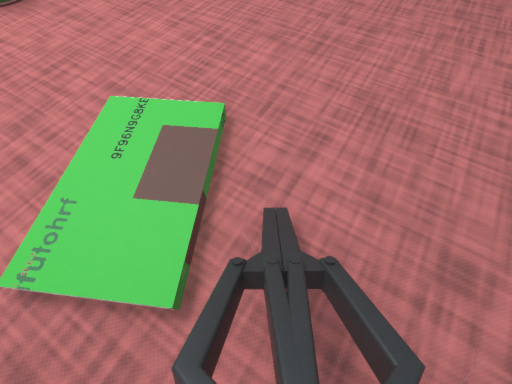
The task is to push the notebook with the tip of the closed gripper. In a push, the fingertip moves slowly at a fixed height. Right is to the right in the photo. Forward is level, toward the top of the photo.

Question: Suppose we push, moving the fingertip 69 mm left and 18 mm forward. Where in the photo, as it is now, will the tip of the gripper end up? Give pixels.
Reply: (174, 192)

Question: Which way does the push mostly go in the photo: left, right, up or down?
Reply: left

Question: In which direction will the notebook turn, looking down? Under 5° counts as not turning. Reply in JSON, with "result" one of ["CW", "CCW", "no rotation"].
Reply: {"result": "no rotation"}

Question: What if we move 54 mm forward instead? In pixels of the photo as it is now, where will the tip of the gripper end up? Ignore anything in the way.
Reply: (272, 149)

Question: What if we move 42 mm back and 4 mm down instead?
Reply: (277, 284)

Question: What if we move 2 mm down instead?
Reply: (275, 215)
